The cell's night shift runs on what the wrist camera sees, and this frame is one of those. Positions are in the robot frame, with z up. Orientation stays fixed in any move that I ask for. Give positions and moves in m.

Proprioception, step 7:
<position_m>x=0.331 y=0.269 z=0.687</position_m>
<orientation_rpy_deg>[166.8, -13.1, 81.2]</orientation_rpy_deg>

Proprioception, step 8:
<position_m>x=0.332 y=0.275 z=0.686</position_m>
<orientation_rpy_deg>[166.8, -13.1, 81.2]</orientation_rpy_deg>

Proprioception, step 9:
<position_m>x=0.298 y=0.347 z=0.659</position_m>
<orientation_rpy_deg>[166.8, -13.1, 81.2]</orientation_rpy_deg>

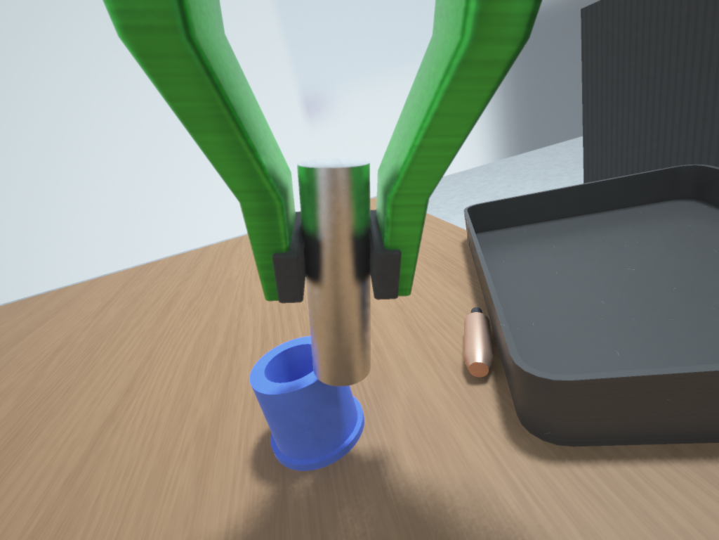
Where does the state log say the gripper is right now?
x=0.298 y=0.347 z=0.659
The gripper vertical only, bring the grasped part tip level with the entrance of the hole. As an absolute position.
x=0.298 y=0.347 z=0.655
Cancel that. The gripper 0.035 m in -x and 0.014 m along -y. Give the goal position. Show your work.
Now at x=0.298 y=0.347 z=0.659
Move by x=-0.035 y=-0.014 z=0.000
x: 0.298 - 0.035 = 0.263
y: 0.347 - 0.014 = 0.333
z: 0.659 + 0.000 = 0.659
Final answer: x=0.263 y=0.333 z=0.659
